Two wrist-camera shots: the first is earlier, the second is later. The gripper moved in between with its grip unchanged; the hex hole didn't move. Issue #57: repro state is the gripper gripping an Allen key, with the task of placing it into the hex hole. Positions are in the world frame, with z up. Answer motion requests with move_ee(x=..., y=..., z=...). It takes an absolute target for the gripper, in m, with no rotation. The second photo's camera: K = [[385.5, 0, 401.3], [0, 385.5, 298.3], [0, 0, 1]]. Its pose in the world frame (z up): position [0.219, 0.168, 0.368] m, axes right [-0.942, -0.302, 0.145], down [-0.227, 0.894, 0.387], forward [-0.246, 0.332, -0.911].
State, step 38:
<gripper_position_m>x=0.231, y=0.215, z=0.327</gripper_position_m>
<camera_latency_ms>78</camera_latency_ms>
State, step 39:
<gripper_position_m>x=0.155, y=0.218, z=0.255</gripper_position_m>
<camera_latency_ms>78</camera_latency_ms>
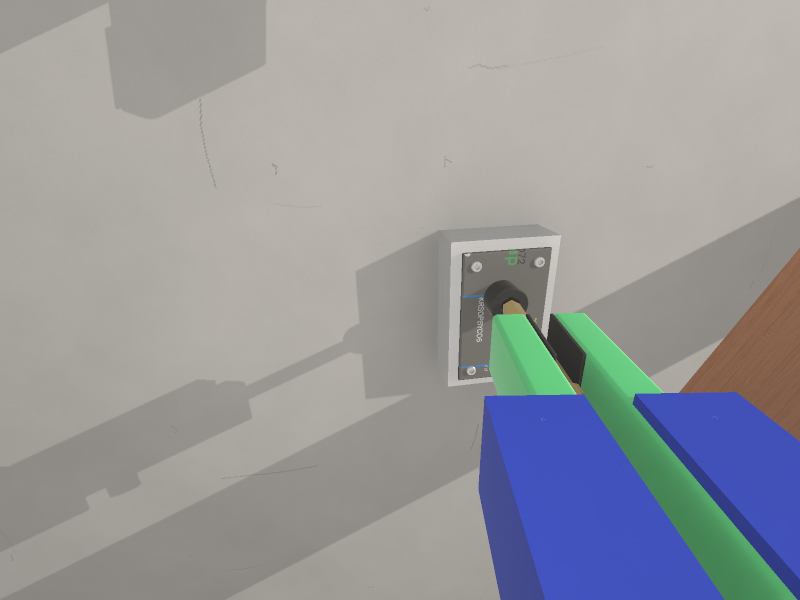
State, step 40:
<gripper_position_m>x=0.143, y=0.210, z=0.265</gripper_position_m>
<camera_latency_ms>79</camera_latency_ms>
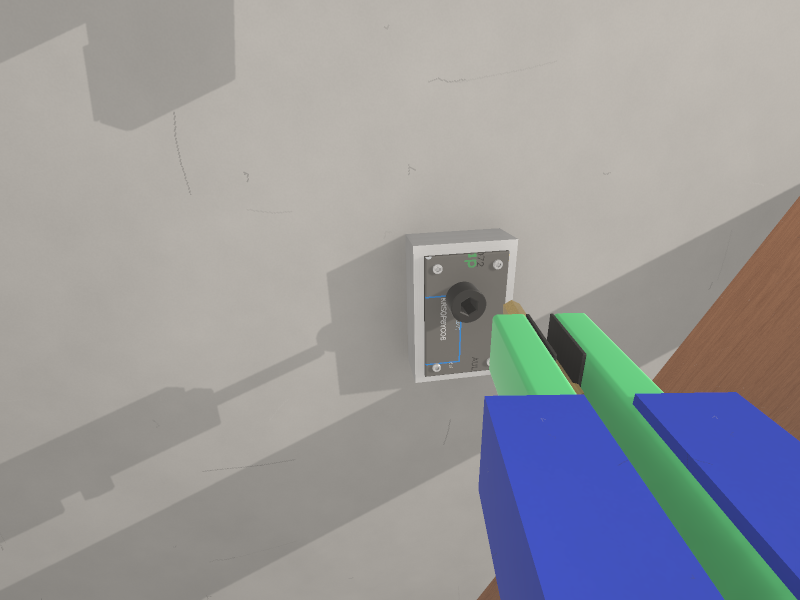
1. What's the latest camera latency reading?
79 ms

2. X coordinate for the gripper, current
0.143 m
